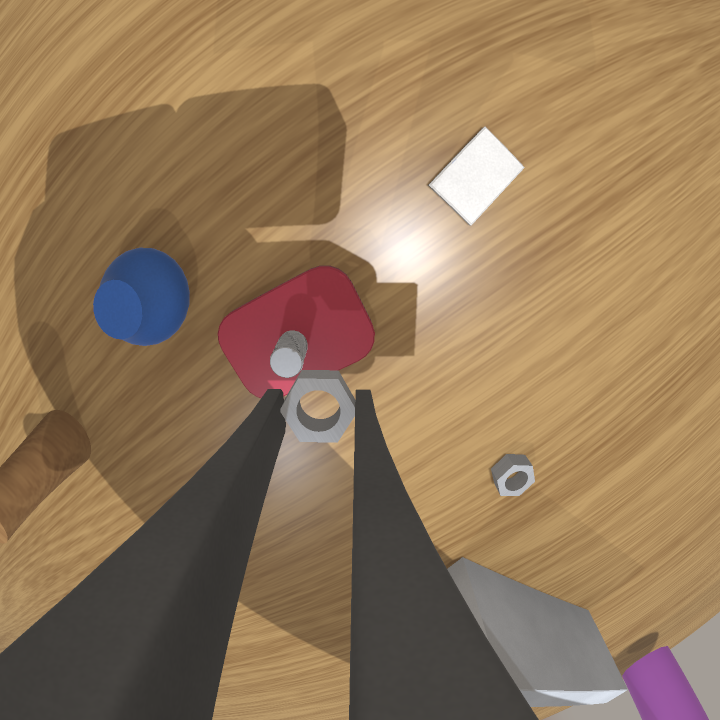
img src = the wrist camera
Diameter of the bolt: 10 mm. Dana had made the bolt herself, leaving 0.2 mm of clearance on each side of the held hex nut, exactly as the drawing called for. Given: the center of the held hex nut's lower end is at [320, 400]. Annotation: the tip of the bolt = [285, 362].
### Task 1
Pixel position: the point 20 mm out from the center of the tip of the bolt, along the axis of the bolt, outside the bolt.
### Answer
[274, 393]
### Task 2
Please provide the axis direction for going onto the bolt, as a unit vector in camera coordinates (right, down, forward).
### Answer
[-0.04, -0.36, 0.93]
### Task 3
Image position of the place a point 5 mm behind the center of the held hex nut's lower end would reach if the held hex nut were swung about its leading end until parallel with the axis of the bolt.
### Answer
[319, 409]
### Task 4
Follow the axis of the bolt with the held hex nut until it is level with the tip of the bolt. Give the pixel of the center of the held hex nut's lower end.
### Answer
[322, 377]
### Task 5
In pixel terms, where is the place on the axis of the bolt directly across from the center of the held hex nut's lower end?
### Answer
[278, 383]
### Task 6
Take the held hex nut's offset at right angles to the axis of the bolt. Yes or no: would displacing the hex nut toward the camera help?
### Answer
Yes
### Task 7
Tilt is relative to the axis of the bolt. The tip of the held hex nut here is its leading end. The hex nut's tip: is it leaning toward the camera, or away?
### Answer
away
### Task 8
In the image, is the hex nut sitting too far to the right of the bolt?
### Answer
Yes
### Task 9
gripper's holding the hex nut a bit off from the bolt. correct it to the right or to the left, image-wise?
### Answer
to the left
